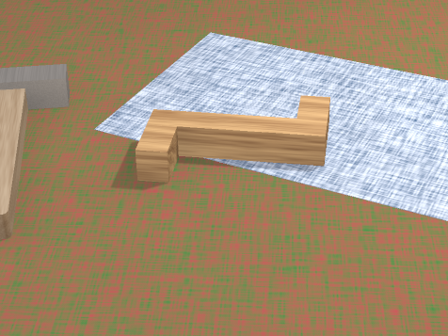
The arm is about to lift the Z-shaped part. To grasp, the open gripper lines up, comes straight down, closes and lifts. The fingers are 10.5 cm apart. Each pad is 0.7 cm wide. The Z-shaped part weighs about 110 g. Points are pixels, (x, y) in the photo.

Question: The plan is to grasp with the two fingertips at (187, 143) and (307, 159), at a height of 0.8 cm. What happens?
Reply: A finger hits the Z-shaped part on the way in.
